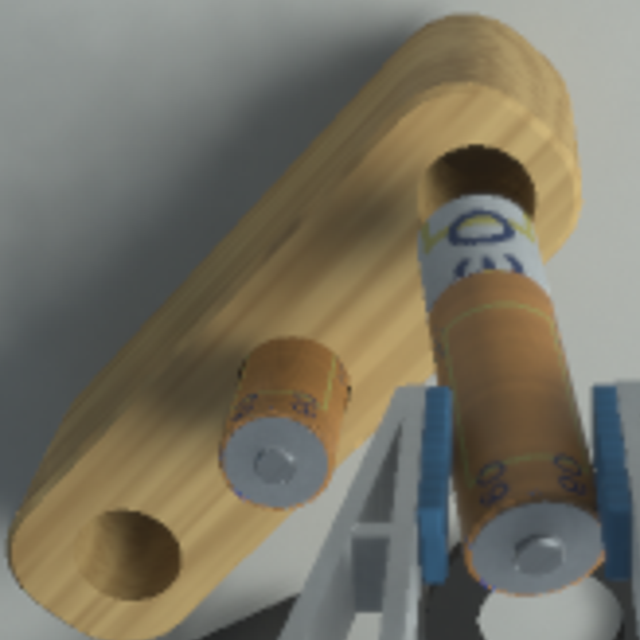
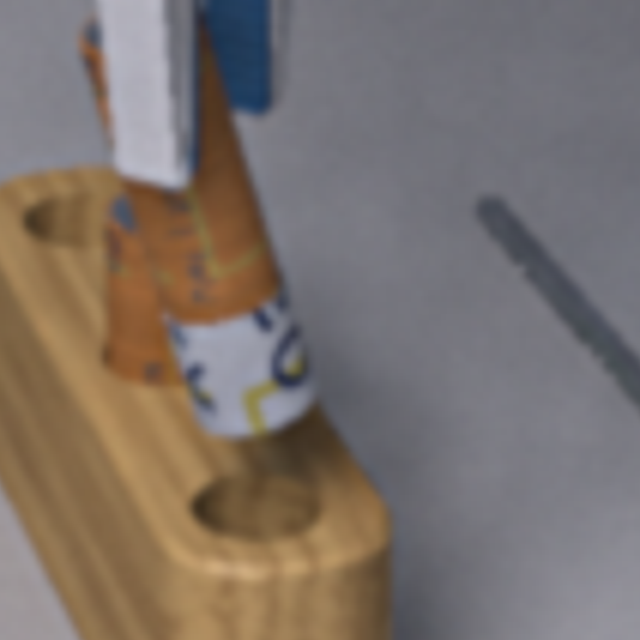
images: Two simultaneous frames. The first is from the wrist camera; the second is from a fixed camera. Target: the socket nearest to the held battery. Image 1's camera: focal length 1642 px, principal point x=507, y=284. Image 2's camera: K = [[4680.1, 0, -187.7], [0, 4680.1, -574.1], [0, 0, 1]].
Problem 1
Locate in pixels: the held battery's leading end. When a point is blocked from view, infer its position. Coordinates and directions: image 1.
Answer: x=475, y=242

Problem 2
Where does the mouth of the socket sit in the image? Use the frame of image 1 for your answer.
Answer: x=476, y=201

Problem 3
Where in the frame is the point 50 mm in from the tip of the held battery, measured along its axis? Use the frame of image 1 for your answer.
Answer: x=537, y=549

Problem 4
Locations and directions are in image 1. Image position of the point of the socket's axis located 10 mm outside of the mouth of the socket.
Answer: x=476, y=231

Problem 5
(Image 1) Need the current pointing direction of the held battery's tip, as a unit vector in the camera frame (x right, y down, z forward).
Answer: [-0.13, -0.61, 0.78]

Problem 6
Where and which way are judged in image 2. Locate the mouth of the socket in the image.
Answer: x=256, y=507

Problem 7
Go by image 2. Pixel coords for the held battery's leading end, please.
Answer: x=256, y=404

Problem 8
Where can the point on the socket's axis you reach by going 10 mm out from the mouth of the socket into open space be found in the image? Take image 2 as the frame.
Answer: x=256, y=431

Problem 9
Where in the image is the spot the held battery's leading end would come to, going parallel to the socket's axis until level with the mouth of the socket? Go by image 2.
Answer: x=256, y=507

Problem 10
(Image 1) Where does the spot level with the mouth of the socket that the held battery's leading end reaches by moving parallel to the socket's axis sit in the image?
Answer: x=476, y=201

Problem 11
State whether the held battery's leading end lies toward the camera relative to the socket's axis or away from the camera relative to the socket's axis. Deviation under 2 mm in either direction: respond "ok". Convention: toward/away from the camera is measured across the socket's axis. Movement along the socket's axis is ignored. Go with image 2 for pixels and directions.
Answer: ok

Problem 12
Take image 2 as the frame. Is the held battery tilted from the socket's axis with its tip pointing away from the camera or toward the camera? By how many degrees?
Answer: Toward, 0.1°

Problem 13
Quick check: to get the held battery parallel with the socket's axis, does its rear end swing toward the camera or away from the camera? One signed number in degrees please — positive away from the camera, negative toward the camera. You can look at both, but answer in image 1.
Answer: -13.7

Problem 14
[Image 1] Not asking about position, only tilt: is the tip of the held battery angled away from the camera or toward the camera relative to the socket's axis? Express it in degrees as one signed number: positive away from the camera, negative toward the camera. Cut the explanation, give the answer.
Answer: -13.7
